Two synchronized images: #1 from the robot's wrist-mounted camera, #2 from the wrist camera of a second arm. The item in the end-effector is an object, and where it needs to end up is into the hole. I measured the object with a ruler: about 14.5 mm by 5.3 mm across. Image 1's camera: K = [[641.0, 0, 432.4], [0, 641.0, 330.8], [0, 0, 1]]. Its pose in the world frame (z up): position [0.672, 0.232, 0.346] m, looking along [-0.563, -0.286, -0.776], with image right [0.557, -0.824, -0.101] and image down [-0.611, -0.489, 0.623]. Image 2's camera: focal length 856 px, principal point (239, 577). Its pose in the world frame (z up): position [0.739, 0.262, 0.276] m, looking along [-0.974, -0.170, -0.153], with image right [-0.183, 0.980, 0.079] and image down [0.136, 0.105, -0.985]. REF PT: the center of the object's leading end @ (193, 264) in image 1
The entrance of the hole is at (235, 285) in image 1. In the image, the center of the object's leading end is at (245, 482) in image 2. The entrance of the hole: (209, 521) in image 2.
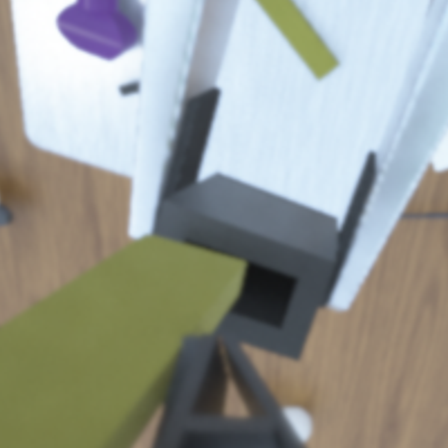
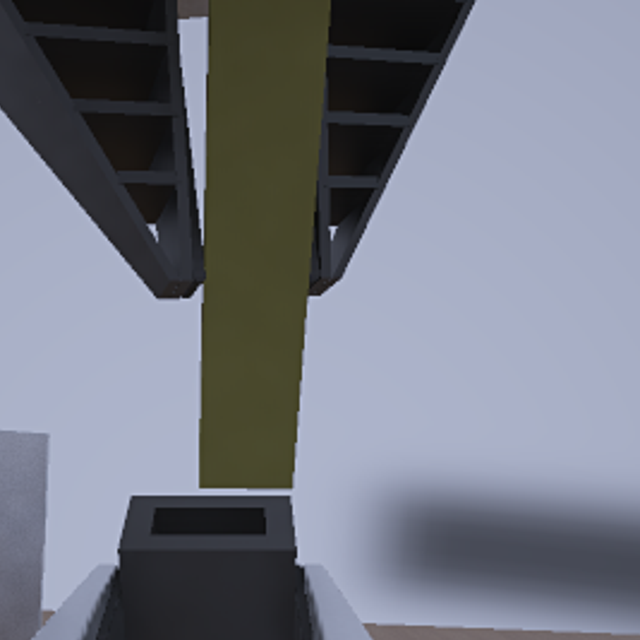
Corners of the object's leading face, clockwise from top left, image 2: (198, 475), (288, 476), (292, 489), (199, 488)
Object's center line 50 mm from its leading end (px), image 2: (262, 122)
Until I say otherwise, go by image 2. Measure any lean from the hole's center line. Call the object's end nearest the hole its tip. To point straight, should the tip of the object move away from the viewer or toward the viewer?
away
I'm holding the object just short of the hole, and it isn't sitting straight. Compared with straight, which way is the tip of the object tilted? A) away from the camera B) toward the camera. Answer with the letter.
B
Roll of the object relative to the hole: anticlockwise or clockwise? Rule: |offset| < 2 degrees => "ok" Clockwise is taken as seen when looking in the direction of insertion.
Anticlockwise
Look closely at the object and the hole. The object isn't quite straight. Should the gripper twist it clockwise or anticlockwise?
clockwise
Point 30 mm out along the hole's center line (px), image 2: (205, 341)
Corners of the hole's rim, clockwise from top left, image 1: (185, 238), (299, 278), (281, 329), (169, 292)
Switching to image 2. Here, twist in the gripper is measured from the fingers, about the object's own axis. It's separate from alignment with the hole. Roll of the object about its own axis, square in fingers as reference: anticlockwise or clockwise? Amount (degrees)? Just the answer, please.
Clockwise, 14 degrees
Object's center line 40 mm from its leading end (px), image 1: (70, 381)
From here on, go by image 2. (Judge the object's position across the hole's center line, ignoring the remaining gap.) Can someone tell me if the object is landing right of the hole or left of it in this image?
It's landing right of it.
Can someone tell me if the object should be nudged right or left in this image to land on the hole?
It should be nudged left.
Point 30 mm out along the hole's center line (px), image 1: (195, 350)
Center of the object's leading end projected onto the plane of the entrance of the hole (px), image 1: (205, 251)
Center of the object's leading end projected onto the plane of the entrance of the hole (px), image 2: (244, 532)
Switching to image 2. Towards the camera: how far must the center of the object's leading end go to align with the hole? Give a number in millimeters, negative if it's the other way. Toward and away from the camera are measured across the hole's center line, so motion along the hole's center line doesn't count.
-4.0
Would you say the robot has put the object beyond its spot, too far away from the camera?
No
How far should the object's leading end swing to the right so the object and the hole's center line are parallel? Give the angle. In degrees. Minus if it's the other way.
2
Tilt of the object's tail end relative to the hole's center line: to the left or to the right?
Right
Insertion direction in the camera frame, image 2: [0.00, 0.85, 0.52]
